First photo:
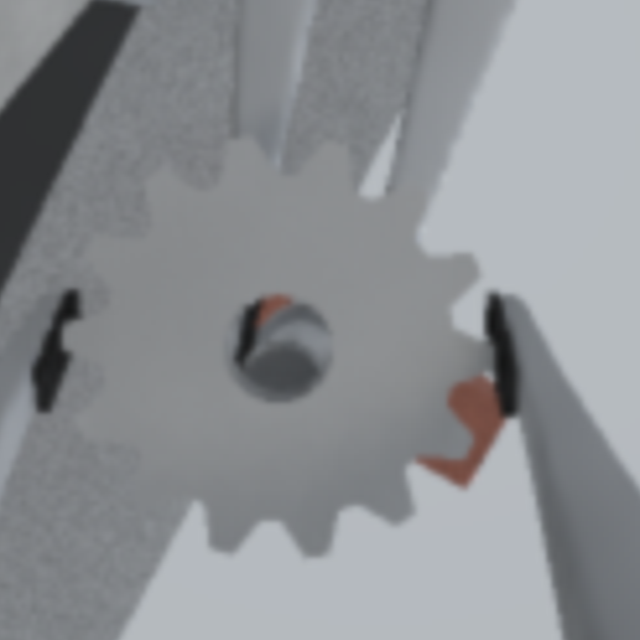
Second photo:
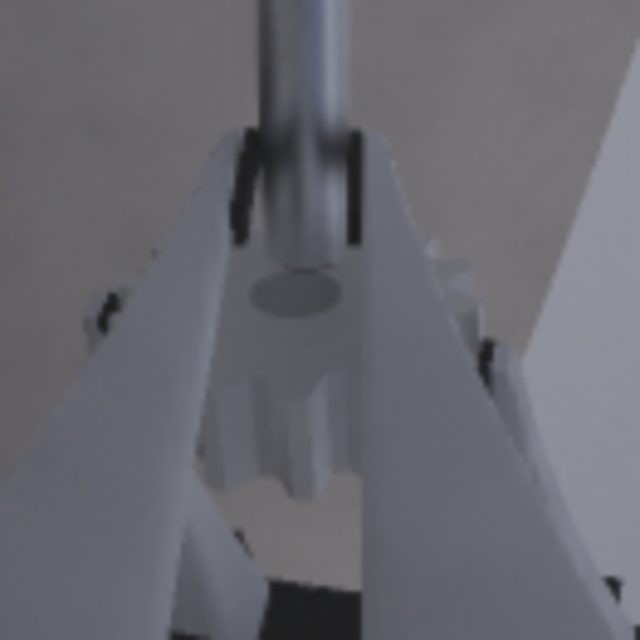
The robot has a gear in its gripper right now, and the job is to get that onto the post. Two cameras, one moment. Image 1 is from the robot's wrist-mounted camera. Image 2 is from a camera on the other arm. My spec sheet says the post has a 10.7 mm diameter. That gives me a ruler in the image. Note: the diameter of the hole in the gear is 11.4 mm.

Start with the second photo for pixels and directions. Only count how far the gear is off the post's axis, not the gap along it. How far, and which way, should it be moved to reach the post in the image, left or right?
1.5 mm right
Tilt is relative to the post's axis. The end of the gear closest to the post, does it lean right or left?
It leans left.
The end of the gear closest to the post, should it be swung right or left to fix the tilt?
It should be swung right.
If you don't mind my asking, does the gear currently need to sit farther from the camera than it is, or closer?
farther
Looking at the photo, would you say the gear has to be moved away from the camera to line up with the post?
Yes
